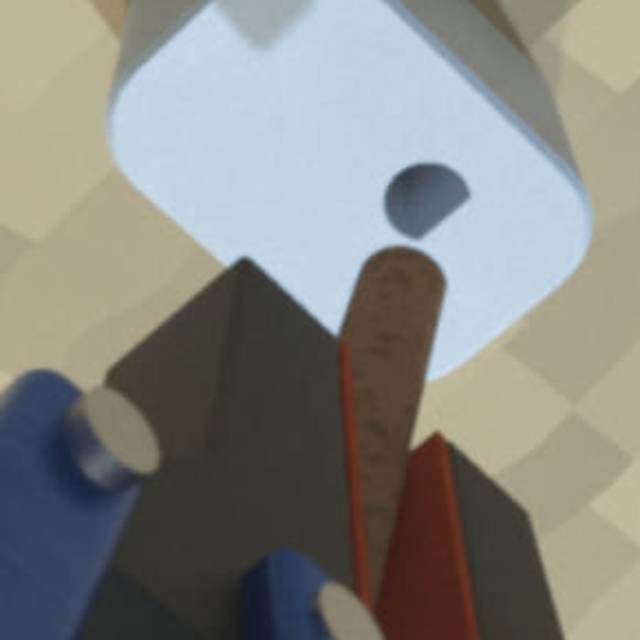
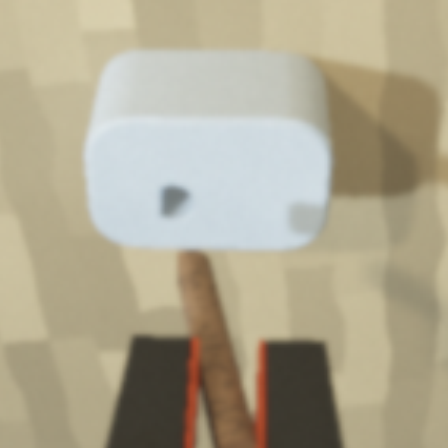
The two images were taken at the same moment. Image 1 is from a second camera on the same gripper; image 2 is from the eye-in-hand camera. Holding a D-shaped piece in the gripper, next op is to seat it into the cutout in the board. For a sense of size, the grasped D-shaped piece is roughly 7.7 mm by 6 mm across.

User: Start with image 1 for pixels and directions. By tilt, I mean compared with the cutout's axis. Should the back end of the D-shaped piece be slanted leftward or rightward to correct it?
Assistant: It should be slanted rightward.

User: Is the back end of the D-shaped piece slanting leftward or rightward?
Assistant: It slants leftward.

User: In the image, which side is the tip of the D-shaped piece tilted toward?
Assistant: Right

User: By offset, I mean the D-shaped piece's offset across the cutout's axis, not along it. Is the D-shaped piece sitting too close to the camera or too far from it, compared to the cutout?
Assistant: Too close

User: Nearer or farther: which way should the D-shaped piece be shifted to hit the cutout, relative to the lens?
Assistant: Farther

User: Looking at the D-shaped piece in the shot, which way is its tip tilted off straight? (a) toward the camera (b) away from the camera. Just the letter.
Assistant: b

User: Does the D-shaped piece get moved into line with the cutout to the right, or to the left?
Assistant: right

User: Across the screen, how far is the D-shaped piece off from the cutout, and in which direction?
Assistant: 3.2 mm to the left
